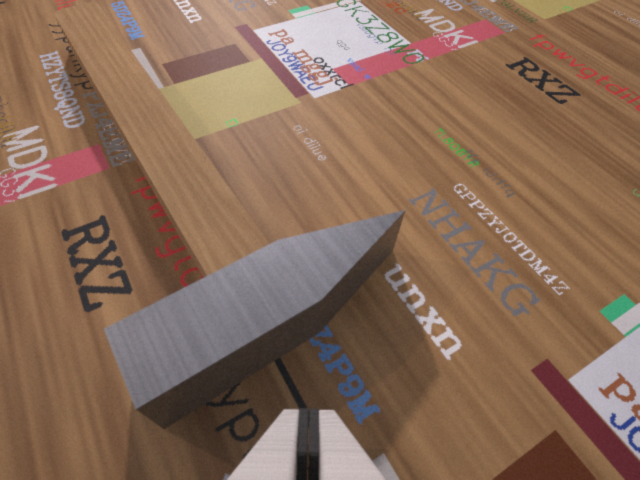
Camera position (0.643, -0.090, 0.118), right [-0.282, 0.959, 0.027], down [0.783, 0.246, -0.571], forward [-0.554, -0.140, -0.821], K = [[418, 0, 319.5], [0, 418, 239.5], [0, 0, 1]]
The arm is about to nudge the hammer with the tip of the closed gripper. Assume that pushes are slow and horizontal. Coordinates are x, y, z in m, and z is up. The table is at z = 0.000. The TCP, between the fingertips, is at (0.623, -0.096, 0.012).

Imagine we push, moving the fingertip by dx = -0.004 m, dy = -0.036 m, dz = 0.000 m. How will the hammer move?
It slides, and turns clockwise by about 15° (seen from above).
